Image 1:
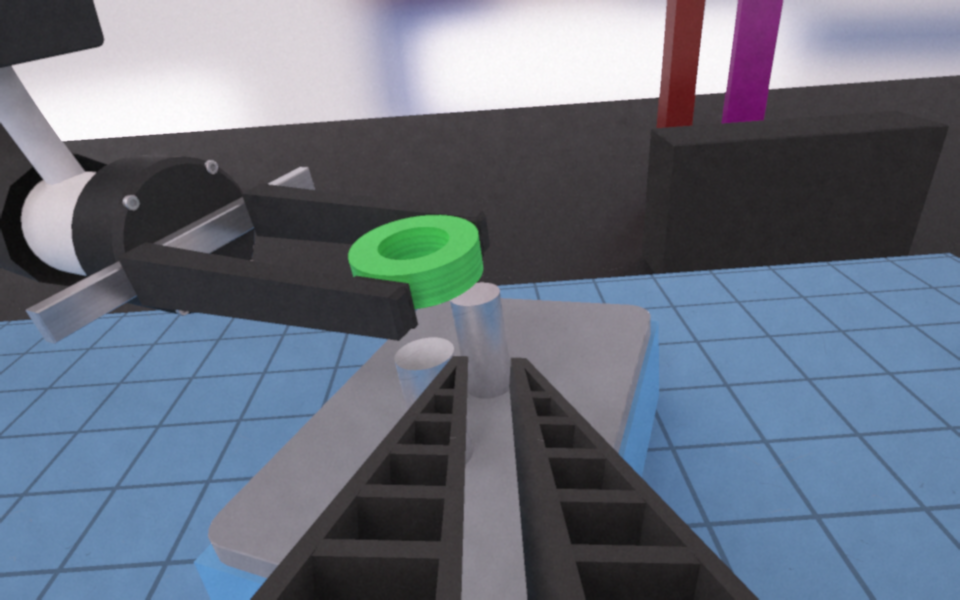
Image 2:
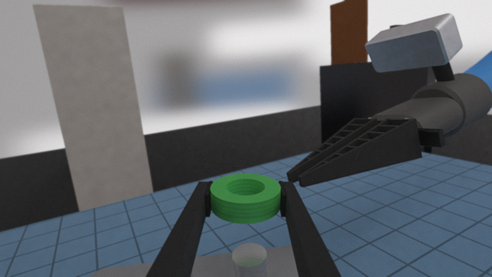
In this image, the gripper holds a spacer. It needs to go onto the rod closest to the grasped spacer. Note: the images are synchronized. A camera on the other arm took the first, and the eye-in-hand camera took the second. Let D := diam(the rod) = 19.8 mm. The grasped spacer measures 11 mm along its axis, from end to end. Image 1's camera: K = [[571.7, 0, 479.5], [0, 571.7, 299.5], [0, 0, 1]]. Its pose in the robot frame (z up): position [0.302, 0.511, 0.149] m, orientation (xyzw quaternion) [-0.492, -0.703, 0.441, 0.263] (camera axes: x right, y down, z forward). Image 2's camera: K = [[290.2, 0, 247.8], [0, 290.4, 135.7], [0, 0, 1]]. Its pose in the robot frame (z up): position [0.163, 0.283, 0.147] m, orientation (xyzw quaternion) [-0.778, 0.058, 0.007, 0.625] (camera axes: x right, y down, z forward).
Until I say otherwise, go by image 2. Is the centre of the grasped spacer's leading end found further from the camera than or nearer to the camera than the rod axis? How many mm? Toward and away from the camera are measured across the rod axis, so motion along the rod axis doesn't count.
further, 5.2 mm
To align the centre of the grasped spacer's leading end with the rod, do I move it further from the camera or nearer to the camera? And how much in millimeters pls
nearer, 5.2 mm
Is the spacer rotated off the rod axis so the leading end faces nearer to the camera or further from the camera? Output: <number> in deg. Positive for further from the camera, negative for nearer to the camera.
-3
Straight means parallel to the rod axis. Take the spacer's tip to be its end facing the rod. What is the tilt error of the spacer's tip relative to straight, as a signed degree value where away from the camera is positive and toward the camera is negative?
-3°
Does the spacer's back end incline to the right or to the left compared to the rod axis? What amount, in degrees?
right, 4°
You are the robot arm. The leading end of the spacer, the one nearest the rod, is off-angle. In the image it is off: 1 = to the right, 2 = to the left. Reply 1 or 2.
2
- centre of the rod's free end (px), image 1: [424, 353]
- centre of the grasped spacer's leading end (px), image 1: [420, 276]
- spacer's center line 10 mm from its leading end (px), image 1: [414, 246]
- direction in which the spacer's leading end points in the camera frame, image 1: [0.13, 0.84, 0.52]
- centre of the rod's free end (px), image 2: [249, 254]
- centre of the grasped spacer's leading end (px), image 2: [245, 205]
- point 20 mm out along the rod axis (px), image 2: [246, 224]
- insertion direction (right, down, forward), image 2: [0.08, 0.95, 0.30]
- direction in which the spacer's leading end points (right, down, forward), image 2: [0.00, 0.97, 0.25]
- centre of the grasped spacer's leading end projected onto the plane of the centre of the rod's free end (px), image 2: [249, 248]
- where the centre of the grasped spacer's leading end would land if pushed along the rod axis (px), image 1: [437, 355]
